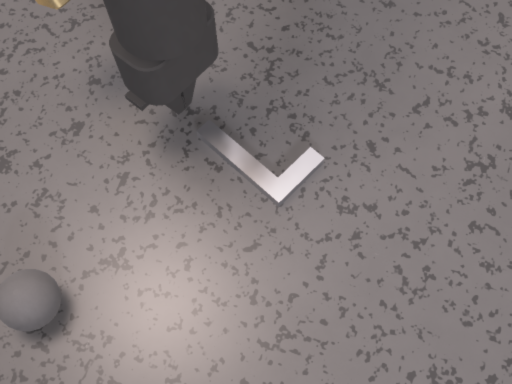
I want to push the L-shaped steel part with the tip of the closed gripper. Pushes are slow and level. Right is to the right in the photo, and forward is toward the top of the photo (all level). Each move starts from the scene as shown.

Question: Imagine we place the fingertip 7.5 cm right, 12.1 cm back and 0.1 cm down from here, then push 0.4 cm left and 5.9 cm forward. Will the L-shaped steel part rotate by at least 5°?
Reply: Yes

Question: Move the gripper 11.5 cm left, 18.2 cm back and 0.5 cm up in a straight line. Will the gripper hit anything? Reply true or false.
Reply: true

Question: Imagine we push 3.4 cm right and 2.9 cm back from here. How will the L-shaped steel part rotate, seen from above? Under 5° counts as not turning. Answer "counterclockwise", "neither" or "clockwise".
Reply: neither

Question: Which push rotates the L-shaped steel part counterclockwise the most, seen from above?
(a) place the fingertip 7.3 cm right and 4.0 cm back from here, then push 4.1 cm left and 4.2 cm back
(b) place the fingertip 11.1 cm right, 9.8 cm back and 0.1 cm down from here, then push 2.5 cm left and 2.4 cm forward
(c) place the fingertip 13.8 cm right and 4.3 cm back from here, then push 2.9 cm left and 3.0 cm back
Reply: (a)

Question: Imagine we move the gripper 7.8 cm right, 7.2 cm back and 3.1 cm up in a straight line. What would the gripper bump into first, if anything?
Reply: Nothing

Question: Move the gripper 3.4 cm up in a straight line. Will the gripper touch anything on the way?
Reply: No

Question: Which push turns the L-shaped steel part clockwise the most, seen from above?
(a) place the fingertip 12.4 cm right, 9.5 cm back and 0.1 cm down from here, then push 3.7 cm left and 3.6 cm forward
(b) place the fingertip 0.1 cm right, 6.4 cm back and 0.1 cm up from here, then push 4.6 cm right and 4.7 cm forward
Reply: (b)

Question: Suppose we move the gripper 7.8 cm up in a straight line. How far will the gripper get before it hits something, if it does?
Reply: All the way
